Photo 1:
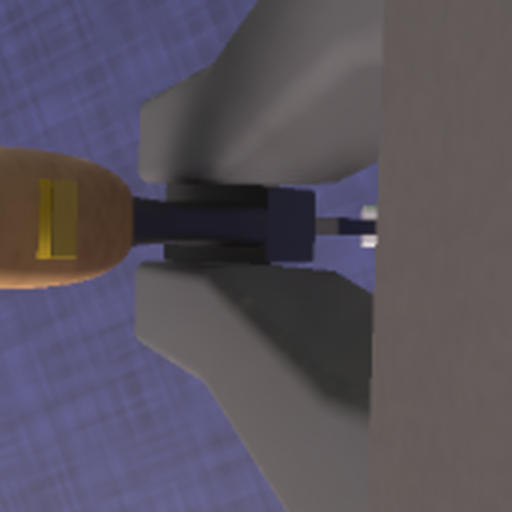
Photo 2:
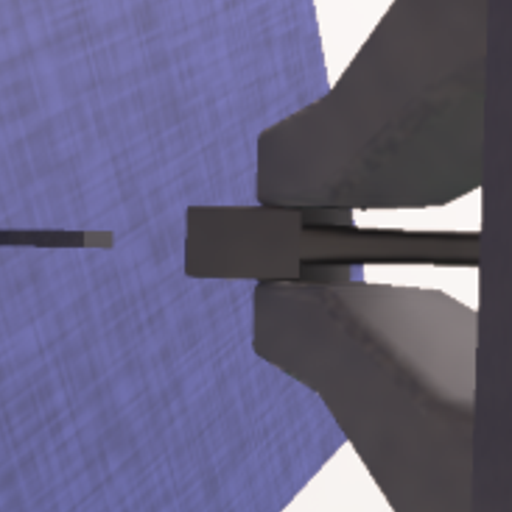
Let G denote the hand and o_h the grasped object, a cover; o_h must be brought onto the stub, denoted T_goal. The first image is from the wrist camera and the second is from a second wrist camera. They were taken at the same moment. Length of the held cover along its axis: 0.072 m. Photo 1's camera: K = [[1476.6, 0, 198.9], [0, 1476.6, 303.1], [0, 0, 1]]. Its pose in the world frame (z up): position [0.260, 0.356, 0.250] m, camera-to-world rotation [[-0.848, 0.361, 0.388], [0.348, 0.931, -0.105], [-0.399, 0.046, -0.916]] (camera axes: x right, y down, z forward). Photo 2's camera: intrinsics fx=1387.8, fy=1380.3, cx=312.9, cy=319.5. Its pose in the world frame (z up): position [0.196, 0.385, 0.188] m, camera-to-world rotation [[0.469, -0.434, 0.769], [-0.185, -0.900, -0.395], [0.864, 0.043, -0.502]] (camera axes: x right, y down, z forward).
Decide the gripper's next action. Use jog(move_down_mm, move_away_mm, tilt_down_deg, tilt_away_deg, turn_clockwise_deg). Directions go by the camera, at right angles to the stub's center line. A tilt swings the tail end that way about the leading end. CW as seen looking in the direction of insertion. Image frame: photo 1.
jog(0.1, 0.0, 0, 0, 0)

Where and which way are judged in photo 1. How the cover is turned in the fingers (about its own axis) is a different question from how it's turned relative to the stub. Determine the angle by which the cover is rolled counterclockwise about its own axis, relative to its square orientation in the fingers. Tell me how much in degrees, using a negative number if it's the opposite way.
0
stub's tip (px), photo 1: (316,225)
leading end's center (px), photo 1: (267,225)
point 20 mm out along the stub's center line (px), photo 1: (253,225)
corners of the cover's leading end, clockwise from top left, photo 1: (221,188), (317,190), (315,262), (219,259)
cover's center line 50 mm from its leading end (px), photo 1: (34,218)
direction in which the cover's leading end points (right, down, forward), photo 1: [0.40, -0.04, 0.92]
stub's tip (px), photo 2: (98,239)
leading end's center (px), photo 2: (212,242)
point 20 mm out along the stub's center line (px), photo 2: (243,242)
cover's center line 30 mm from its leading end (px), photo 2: (462,248)
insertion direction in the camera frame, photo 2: [-0.86, -0.04, 0.50]
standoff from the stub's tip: 16.0 mm
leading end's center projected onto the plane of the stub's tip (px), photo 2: (98,240)
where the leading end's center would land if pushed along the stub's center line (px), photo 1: (316,225)
